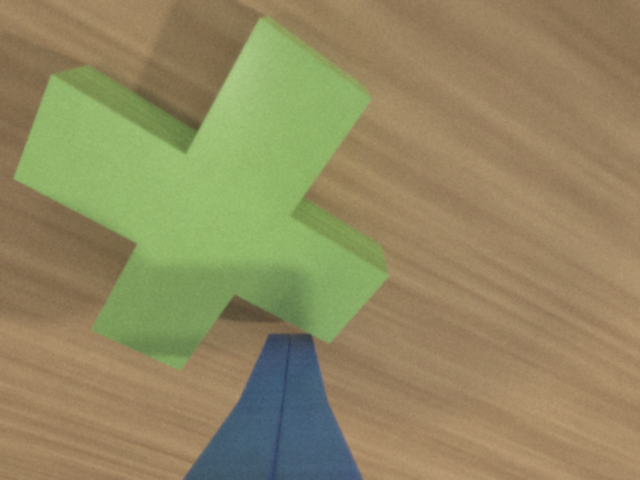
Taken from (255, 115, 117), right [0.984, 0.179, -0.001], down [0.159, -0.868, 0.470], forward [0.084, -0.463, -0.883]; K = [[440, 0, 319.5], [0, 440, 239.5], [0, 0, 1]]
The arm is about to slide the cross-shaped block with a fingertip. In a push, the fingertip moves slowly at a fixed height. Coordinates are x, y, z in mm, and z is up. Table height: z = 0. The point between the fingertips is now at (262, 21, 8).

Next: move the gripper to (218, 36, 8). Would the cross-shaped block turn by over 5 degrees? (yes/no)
yes

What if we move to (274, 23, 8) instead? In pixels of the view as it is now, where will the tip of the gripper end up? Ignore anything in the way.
(327, 339)
